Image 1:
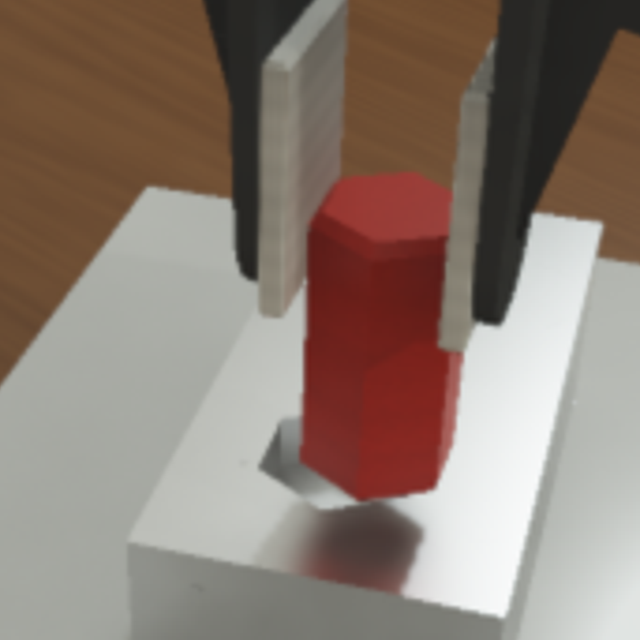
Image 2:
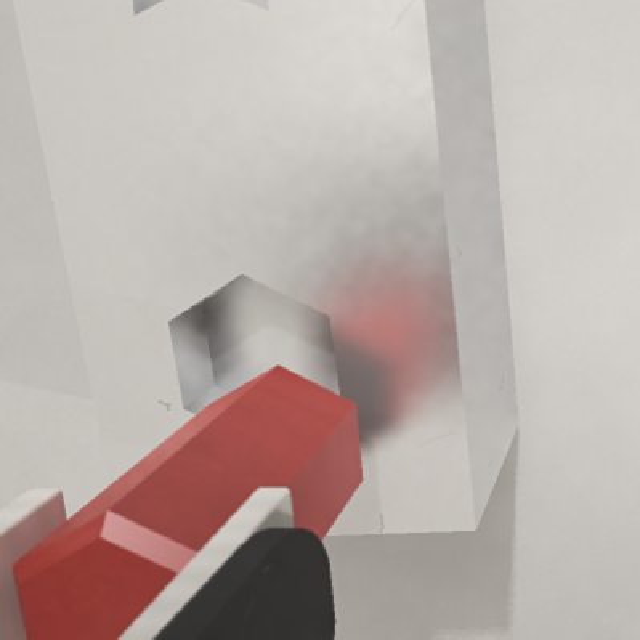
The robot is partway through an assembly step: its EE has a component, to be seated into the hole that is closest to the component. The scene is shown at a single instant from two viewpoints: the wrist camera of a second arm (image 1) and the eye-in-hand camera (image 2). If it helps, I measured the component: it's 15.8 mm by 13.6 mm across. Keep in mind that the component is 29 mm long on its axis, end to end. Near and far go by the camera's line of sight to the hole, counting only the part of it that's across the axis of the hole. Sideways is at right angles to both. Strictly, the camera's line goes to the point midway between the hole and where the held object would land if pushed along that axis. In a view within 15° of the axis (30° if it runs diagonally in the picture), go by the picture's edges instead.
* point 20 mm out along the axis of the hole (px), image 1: x=351, y=291
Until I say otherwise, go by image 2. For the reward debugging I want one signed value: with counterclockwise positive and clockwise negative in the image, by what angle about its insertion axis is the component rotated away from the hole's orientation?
-2°
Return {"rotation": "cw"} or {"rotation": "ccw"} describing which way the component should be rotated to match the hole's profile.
{"rotation": "ccw"}
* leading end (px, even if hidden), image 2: x=291, y=437
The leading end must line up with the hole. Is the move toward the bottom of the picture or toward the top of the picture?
up
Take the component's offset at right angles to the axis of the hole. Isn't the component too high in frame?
No
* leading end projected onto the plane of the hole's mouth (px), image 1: x=374, y=499
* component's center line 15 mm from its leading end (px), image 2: x=216, y=519
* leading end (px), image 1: x=377, y=461
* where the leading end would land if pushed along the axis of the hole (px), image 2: x=311, y=417
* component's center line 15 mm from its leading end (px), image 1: x=386, y=334
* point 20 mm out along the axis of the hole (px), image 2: x=141, y=451
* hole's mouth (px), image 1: x=343, y=456
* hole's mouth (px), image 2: x=255, y=363
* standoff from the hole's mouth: 4.8 mm
